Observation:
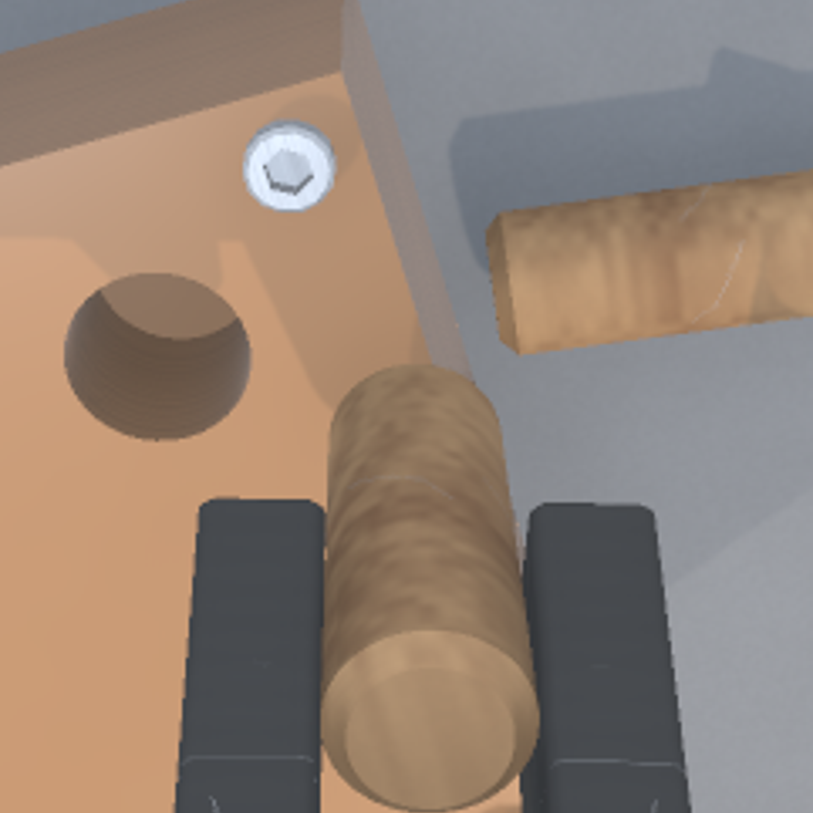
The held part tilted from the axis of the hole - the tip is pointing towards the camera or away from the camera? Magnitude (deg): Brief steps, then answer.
If it were straight, the held part would be seen about 28° from end-on
It's seen about 28° from end-on
Its rear end leans 28 - 28 = 0°
Answer: 0°

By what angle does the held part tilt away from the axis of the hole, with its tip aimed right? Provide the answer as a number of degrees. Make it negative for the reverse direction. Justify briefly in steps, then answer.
Tip at (414,431)
30 mm back along its center line: (426,670)
If it were straight, that would be at (426,671)
The difference has a component of 0.0 px left
At about 16.65 px/mm, that's 0.0 / 16.65 = 0.0 mm
Its rear end leans asin(0.0 / 30) = 0° that way
Answer: 0

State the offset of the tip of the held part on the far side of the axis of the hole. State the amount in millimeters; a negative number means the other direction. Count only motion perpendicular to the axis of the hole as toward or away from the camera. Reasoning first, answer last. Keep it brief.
Tip at (414,431), hole at (157,358)
Gap along the axis ≈ 3.9 mm
Pushed straight in, it lands at (413,407)
Its miss has a component of 30.2 px away from the camera
Scale that way ≈ 11.92 px/mm
Offset = 30.2 / 11.92 = 2.5 mm
Answer: 2.5

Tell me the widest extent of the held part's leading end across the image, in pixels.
131 px

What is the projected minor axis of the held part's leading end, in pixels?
115 px

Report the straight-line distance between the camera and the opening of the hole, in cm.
15.3 cm
